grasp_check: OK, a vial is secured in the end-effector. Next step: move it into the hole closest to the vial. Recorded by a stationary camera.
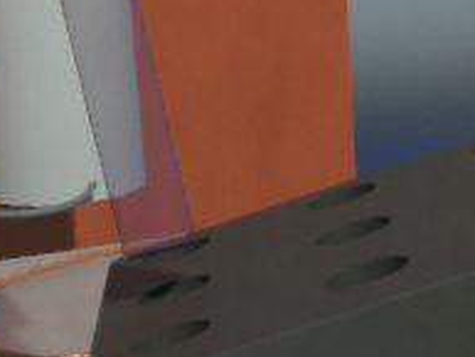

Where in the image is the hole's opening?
x=173, y=289
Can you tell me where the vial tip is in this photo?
x=160, y=251
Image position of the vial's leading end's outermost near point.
x=162, y=253
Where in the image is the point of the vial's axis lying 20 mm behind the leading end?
x=136, y=150
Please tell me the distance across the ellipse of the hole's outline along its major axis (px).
78
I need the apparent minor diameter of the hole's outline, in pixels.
16
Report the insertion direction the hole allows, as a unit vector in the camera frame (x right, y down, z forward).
[0.33, 0.91, 0.25]
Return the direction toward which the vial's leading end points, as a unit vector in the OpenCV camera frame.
[0.24, 0.96, 0.15]
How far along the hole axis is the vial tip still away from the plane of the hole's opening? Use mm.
8.3 mm
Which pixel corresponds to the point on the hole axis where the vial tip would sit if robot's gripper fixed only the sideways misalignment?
x=159, y=250
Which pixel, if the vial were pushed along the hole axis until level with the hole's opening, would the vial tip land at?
x=174, y=290
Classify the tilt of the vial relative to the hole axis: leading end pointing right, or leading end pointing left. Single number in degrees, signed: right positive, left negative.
-5
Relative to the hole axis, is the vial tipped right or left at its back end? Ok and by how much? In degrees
5 degrees right
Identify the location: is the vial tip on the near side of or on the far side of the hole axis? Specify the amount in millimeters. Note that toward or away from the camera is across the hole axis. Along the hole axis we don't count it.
Hard to tell from this view: somewhere between 7.0 mm to the near side and 3.0 mm to the far side. A closer look or another angle would help.
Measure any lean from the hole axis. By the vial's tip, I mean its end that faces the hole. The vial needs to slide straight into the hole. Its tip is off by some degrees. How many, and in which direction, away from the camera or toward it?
6 degrees, toward the camera.
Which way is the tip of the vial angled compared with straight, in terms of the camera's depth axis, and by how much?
Toward the camera, 6°
